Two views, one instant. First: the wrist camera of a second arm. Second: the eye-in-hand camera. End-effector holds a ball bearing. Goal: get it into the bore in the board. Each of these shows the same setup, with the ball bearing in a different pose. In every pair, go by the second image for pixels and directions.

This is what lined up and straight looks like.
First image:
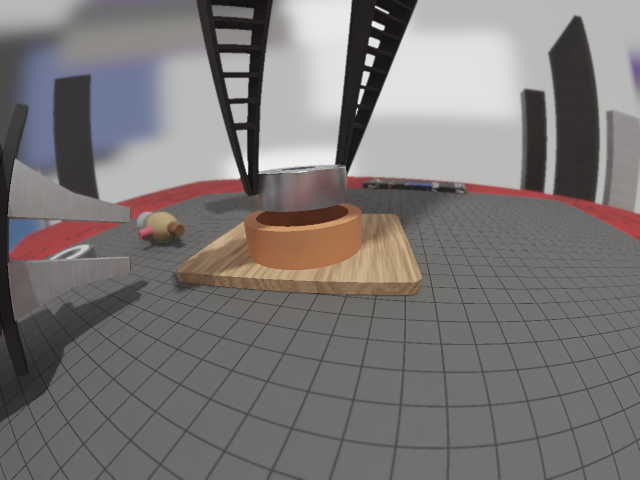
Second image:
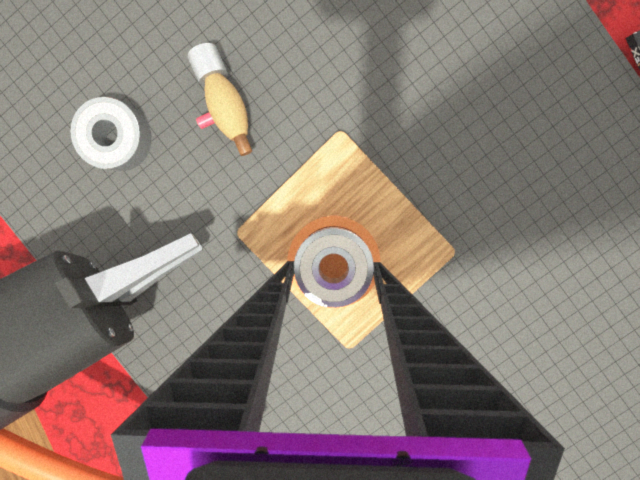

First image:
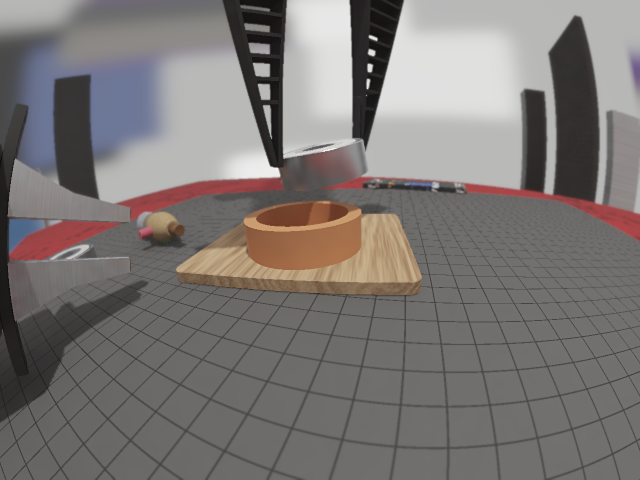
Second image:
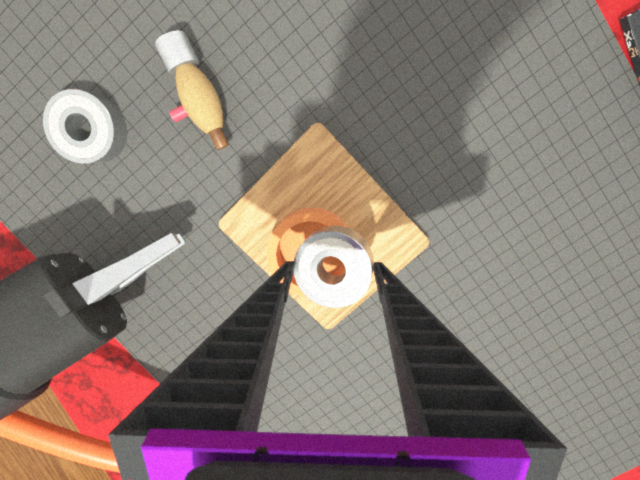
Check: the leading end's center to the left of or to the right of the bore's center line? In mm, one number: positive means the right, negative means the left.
16.0
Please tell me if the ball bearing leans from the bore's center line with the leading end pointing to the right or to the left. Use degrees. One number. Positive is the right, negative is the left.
10.9

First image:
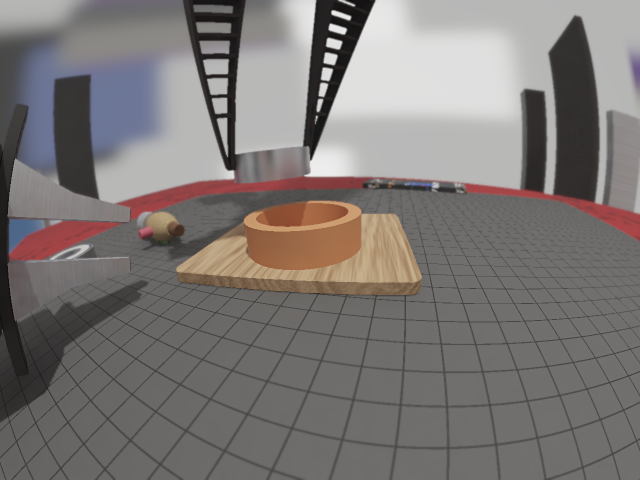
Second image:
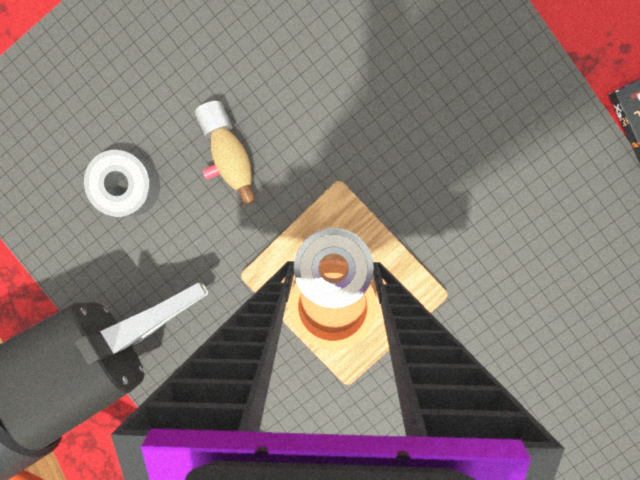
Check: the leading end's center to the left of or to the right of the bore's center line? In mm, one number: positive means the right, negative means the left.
0.7
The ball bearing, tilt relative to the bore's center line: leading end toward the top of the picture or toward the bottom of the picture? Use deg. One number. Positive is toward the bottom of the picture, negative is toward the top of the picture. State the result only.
0.0
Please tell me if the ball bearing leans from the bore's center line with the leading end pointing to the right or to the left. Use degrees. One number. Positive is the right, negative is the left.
0.6

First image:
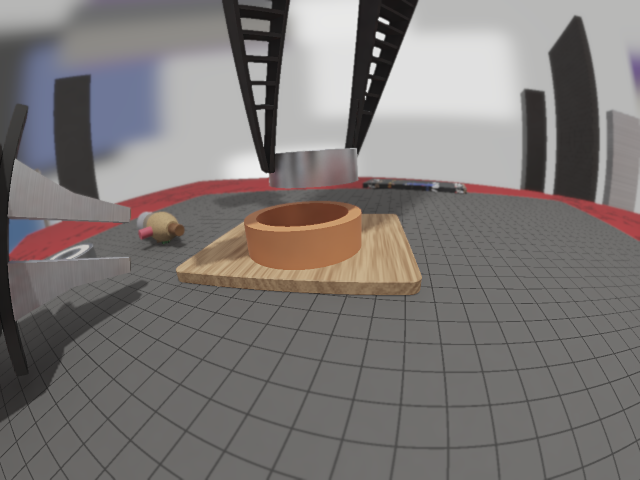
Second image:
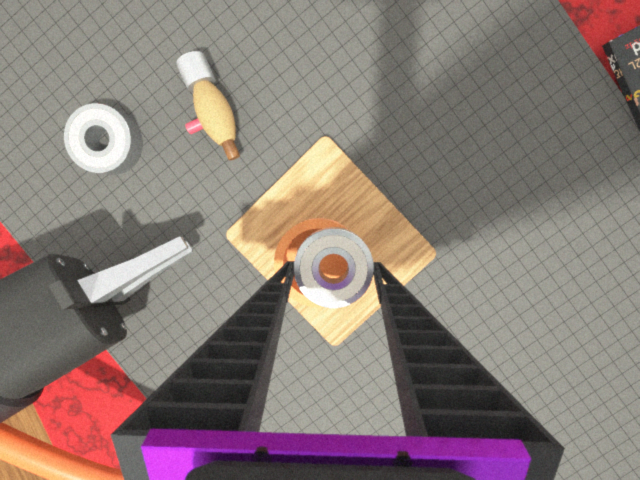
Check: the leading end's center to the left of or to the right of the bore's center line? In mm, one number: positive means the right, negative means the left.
9.8
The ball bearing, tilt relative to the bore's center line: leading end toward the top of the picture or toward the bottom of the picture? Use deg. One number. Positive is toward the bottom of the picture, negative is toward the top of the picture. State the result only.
0.0
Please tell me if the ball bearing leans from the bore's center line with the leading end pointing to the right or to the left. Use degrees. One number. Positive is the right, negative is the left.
0.0
